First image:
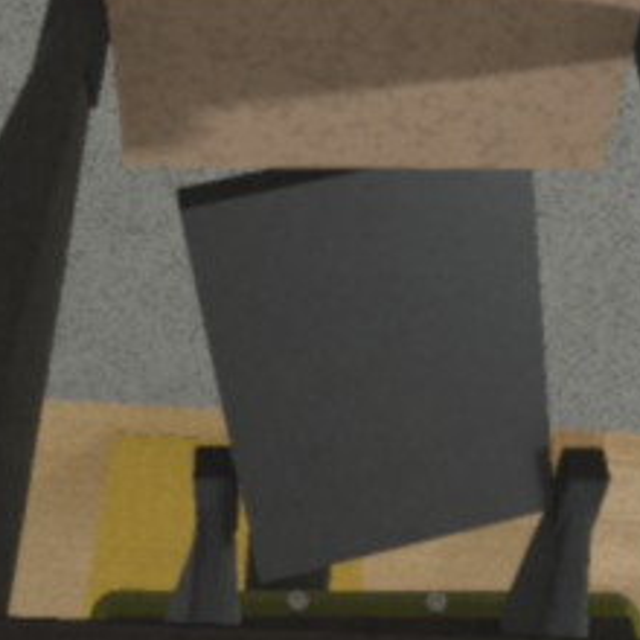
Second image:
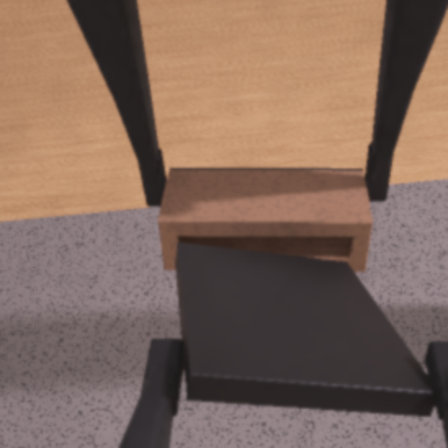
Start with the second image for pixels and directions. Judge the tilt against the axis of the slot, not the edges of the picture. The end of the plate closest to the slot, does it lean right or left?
It leans left.

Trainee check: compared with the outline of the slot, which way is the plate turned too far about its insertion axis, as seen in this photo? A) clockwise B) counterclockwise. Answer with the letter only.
A

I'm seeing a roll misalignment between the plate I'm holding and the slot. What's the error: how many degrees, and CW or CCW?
11° CW

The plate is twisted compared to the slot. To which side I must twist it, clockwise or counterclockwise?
Counterclockwise

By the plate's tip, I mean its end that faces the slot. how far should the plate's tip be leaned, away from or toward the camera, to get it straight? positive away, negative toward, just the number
-15°

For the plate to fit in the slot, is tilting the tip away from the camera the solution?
No

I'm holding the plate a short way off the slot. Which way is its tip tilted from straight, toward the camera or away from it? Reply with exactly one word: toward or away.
away

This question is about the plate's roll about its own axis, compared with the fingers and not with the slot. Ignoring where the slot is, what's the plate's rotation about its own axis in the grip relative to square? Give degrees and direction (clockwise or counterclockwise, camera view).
10° clockwise
